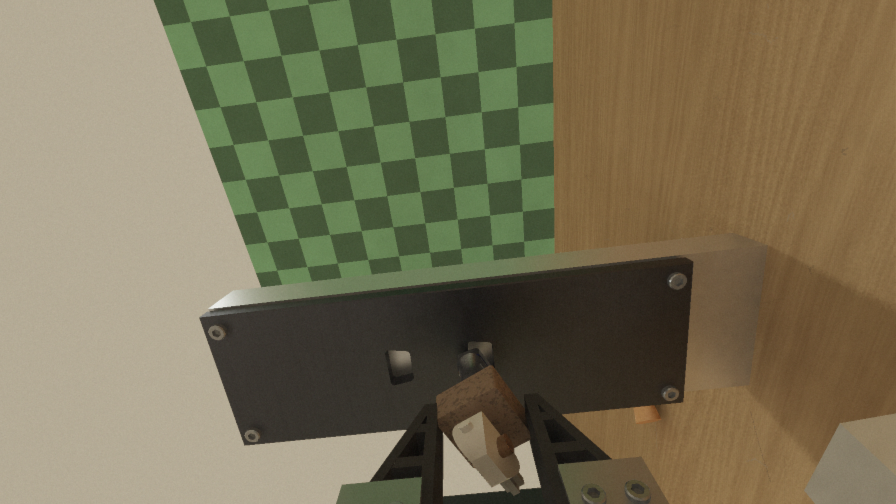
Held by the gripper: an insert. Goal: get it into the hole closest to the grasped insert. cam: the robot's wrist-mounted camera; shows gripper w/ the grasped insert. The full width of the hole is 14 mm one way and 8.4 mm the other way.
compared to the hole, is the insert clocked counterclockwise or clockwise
counterclockwise

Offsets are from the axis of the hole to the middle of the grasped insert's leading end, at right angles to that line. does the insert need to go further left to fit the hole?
no

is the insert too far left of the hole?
yes
